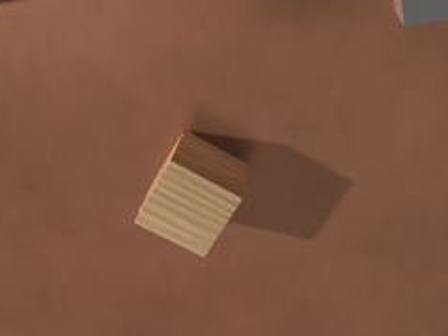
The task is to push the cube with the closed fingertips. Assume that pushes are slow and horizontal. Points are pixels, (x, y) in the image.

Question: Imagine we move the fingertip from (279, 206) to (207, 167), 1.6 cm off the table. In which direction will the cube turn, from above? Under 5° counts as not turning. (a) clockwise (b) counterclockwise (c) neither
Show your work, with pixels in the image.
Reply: In the image, it goes mostly left.
The center of mass is at (194, 192).
The push's line passes above the center of mass.
Pushing left, above the center of mass, turns it counterclockwise.
Answer: b
